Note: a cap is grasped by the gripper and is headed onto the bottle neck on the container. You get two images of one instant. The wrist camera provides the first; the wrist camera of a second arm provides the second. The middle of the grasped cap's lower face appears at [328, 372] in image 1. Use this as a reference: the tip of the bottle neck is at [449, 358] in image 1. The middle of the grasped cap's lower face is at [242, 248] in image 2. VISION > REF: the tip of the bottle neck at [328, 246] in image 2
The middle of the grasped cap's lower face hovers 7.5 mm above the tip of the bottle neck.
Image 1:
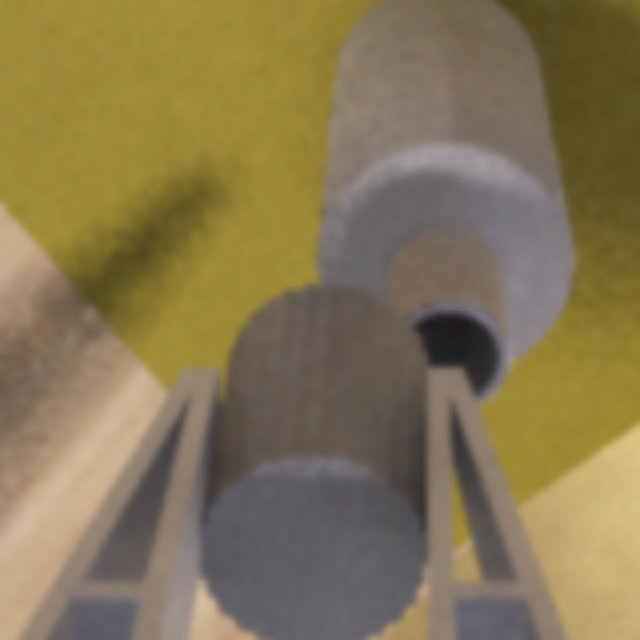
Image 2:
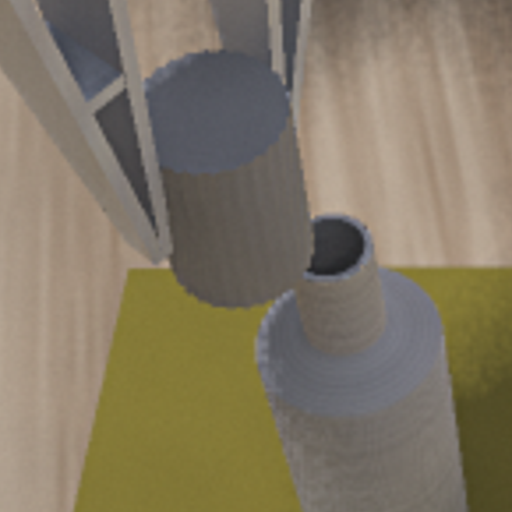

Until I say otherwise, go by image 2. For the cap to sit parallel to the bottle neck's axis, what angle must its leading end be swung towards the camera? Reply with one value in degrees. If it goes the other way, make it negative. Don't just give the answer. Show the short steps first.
Leading end at [242, 248]
20 mm back along its center line: [215, 134]
If it were straight, that would be at [206, 126]
The difference has a component of 9.4 px closer to the camera
At about 7.17 px/mm, that's 9.4 / 7.17 = 1.3 mm
Its back end leans asin(1.3 / 20) = 4° that way, so its leading end points farther from the camera
Answer: 4
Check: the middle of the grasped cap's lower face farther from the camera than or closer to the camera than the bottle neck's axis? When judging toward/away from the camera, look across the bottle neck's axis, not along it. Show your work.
Image 2: leading end at [242, 248], bottle neck at [328, 246]
Image 1: leading end at [328, 372], bottle neck at [449, 358]
Let g be the gap along the axis, d the offset away from image 2's camera, and s the offset to the right in image 2
s ≈ -9.5 mm
In image 2 it looks 1.9 mm out along the axis: 0.63 g + 0.77 d + 0.03 s = 1.9
In image 1 it looks 0.7 mm out along the axis: 0.45 g - 0.71 d + 0.53 s = 0.7
Solving: g = 7.5 mm, d = -3.3 mm
Answer: closer
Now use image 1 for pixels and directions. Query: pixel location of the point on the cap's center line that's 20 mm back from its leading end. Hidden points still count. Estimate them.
[315, 523]
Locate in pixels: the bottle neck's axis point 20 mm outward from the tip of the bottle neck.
[454, 482]
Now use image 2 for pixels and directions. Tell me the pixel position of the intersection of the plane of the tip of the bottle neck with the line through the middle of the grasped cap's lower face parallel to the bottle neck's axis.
[254, 289]
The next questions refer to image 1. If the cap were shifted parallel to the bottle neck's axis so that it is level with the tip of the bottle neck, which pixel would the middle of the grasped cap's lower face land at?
[332, 329]
